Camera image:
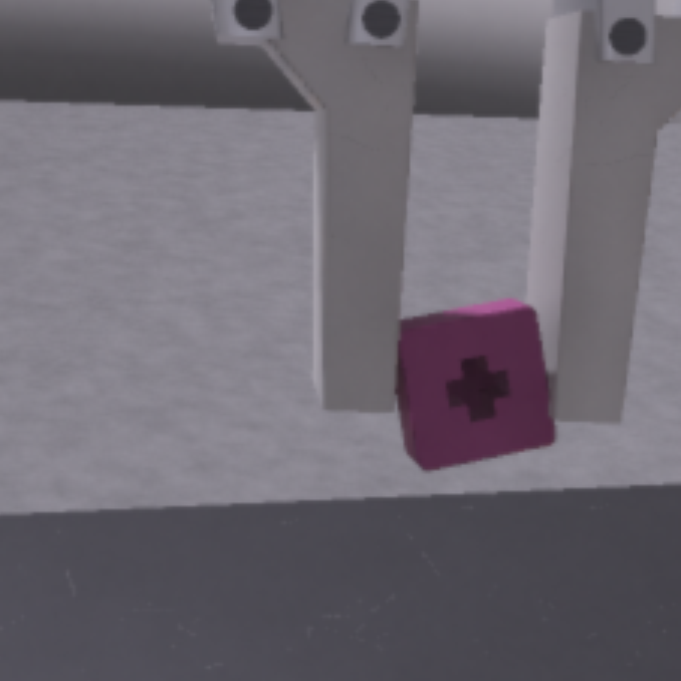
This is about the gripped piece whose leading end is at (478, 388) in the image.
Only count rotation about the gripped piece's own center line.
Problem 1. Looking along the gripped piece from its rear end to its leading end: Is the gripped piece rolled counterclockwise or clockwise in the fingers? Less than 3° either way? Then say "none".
clockwise
